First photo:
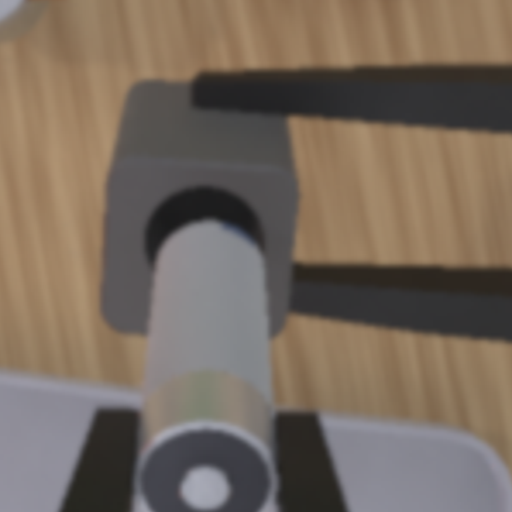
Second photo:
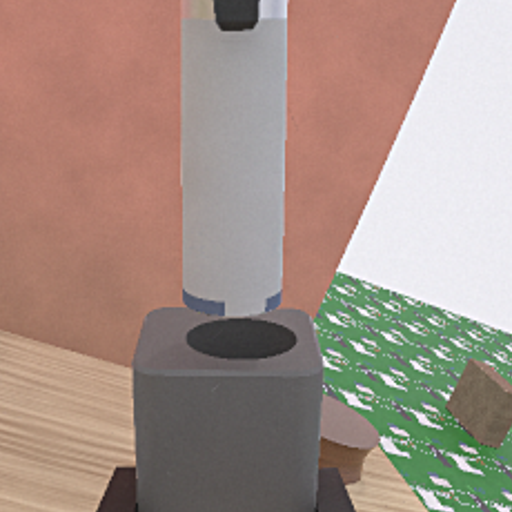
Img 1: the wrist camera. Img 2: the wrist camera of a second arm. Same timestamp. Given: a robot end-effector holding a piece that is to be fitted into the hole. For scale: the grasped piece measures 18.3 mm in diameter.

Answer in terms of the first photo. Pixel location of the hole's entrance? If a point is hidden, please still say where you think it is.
(204, 242)
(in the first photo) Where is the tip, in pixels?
(209, 270)
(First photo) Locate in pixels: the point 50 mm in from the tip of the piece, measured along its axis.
(206, 423)
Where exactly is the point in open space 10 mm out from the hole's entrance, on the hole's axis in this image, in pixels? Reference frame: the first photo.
(203, 265)
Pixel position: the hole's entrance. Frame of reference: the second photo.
(241, 337)
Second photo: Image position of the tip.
(232, 301)
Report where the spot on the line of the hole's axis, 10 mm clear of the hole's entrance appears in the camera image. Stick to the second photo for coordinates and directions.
(242, 287)
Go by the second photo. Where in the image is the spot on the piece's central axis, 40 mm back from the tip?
(234, 83)
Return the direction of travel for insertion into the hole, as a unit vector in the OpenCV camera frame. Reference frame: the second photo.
[0.00, 0.95, 0.30]
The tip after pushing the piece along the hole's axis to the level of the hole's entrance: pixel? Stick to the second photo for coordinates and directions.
(231, 340)
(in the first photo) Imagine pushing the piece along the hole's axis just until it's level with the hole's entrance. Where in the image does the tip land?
(210, 252)
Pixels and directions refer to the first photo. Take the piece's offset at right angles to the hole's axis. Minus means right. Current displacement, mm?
-1.1 mm
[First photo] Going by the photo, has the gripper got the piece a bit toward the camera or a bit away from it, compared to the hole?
A bit away from the camera, 1.9 mm.
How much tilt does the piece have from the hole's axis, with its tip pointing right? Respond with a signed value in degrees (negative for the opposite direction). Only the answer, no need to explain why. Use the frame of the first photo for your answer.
0.0
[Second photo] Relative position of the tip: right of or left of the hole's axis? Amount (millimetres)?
left, 1.8 mm
